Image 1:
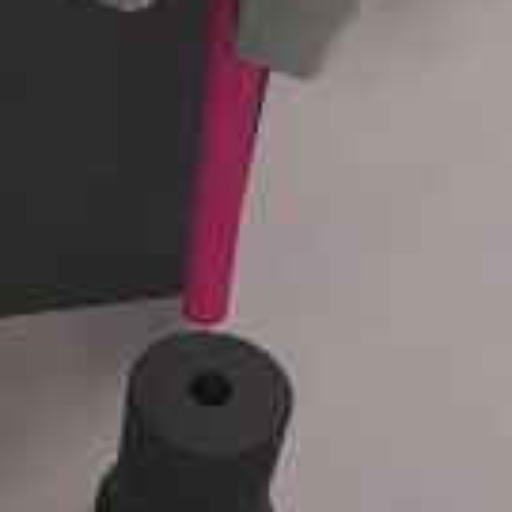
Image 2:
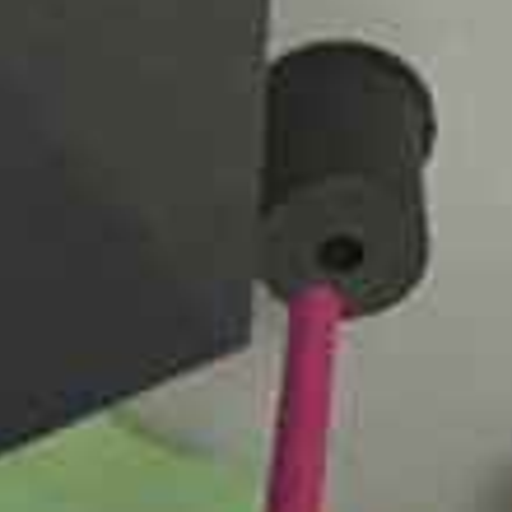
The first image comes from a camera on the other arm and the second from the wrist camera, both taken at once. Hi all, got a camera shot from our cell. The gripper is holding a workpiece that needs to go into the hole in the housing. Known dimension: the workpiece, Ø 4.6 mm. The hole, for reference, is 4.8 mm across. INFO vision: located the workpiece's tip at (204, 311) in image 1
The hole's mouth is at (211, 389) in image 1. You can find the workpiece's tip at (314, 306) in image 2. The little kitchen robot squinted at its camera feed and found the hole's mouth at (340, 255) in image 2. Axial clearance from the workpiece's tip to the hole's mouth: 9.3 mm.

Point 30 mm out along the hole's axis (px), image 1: (261, 159)
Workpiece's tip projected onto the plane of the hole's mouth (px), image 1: (192, 373)
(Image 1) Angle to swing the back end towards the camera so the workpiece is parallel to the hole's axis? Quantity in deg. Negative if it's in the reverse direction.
+1
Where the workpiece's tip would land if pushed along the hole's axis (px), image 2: (315, 243)
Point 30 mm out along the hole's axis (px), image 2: (341, 482)
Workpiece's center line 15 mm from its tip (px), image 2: (302, 419)
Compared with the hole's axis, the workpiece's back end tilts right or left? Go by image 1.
Left
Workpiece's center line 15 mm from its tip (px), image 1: (219, 190)
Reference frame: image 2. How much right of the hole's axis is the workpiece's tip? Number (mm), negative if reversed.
-2.5
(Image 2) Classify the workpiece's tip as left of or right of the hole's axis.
Left
